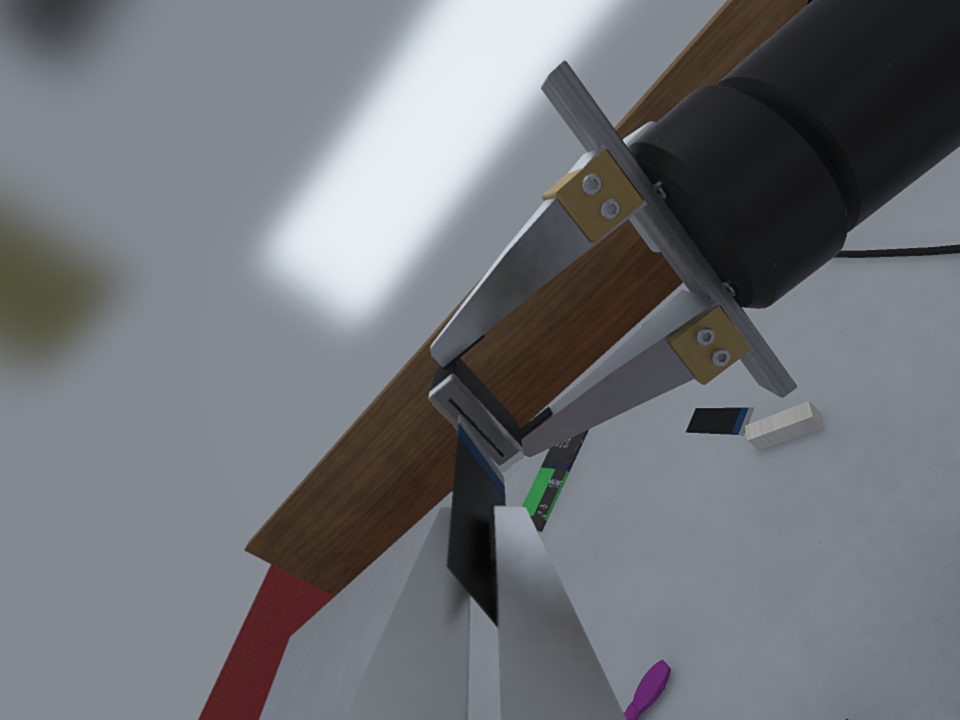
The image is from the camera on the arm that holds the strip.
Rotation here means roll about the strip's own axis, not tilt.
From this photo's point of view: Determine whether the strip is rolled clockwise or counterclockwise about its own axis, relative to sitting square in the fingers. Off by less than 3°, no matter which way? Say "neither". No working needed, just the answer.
Counterclockwise

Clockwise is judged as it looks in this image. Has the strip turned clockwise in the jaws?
No
